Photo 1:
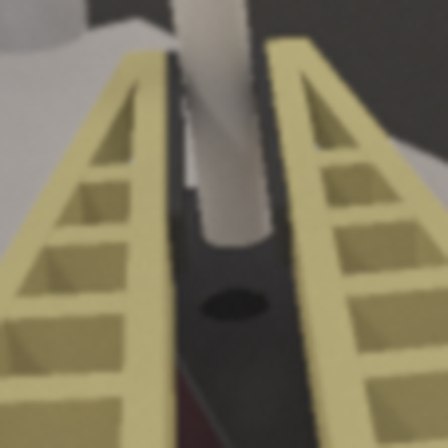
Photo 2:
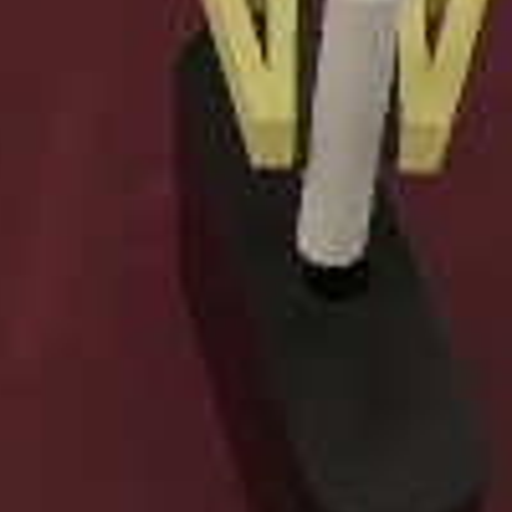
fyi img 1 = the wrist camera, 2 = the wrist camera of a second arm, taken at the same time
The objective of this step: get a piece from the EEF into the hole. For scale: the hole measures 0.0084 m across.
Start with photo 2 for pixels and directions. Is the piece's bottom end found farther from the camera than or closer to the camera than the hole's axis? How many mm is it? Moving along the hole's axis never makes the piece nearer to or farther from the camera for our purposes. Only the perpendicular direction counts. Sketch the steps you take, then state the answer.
Photo 2: tip at (331, 240), hole at (338, 273)
Photo 1: tip at (238, 231), hole at (234, 303)
Let g be the gap along the axis, d the offset away from photo 2's camera, and s the offset to the right in photo 2
s ≈ -1.1 mm
In photo 2 it looks 3.8 mm out along the axis: 0.63 g + 0.78 d = 3.8
In photo 1 it looks 8.6 mm out along the axis: 0.88 g - 0.48 d + 0.02 s = 8.6
Solving: g = 8.6 mm, d = -2.1 mm
Answer: closer, 2.1 mm

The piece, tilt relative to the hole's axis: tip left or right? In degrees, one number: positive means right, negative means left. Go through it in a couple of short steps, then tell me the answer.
Tip at (331, 240)
30 mm back along its center line: (355, 65)
If it were straight, that would be at (341, 64)
The difference has a component of 14.3 px right
At about 9.14 px/mm, that's 14.3 / 9.14 = 1.6 mm
Its top leans asin(1.6 / 30) = 3° that way, so its tip points left
Answer: -3

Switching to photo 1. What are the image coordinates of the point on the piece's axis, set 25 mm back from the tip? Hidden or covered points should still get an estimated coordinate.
(212, 35)

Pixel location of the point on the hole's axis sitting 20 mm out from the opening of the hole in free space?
(222, 152)

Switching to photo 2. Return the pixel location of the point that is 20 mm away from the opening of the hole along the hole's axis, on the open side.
(344, 164)

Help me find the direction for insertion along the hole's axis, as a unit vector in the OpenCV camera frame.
[0.00, 0.61, 0.79]

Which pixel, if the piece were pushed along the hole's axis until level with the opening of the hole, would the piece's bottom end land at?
(328, 286)

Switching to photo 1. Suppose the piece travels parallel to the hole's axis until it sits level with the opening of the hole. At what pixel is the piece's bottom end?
(243, 294)

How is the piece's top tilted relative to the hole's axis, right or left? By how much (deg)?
left, 3°

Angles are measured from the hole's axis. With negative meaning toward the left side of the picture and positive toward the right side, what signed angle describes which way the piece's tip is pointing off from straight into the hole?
+3°
